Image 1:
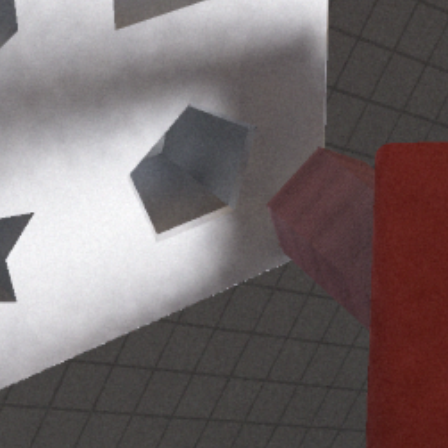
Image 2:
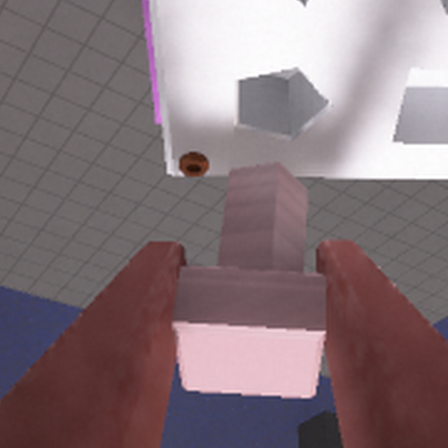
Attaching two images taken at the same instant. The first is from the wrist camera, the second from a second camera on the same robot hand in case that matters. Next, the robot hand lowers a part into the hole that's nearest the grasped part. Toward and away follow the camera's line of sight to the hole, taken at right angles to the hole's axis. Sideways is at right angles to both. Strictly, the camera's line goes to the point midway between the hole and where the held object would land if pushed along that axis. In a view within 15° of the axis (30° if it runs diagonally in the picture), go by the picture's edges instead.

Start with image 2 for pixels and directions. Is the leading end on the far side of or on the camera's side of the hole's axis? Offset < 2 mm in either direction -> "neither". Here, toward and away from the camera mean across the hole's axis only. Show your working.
Image 2: leading end at [265, 187], hole at [278, 105]
Image 1: leading end at [315, 198], hole at [194, 172]
Let g be the gap along the axis, d the offset away from image 2's camera, and s the offset to the right in image 2
s ≈ -2.8 mm
In image 2 it looks 14.4 mm out along the axis: 0.7 g + 0.71 d + 0.01 s = 14.4
In image 1 it looks -6.4 mm across the axis (down is positive): -0.81 d - 0.59 s = -6.4
Solving: g = 10.5 mm, d = 9.9 mm
Answer: far side
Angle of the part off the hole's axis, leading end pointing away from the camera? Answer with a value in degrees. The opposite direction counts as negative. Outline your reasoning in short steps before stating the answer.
If it were straight, the part would be seen about 51° from end-on
It's seen about 51° from end-on
Its tail end leans 51 - 51 = 0°
Answer: 0
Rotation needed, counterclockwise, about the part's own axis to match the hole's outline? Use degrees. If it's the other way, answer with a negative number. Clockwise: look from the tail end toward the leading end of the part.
-1
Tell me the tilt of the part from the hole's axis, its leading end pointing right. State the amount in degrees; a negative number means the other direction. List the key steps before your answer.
Leading end at [265, 187]
30 mm back along its center line: [250, 339]
If it were straight, that would be at [267, 340]
The difference has a component of 16.9 px left
At about 6.56 px/mm, that's 16.9 / 6.56 = 2.6 mm
Its tail end leans asin(2.6 / 30) = 5° that way, so its leading end points right
Answer: 5
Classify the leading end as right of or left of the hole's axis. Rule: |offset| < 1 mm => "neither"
left
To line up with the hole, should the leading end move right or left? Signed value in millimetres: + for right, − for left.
2.8
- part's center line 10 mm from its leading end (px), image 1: [369, 244]
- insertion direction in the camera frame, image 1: [-0.55, -0.47, 0.69]
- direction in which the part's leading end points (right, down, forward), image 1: [-0.54, -0.54, 0.64]
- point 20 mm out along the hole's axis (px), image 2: [281, 194]
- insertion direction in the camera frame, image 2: [-0.04, -0.79, 0.61]
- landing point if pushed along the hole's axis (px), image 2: [264, 144]
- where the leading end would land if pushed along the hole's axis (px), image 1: [263, 160]
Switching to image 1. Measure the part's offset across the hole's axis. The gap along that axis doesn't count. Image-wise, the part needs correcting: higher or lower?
Lower
